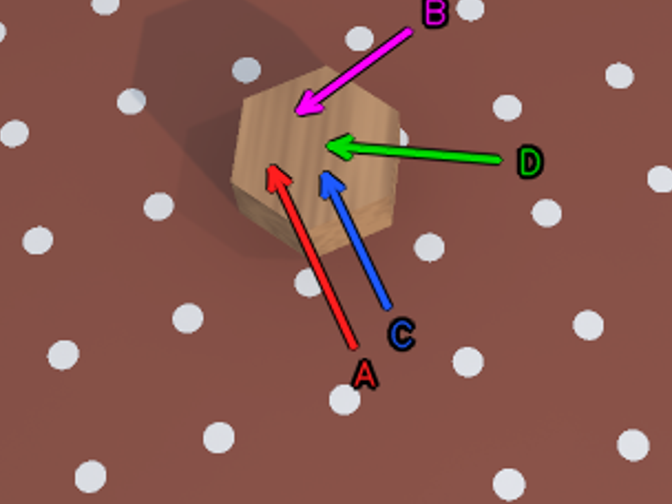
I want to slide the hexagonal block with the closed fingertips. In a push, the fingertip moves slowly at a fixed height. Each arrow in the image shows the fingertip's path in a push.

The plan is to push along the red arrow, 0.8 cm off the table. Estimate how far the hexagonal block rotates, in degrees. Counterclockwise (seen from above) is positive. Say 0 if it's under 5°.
-27
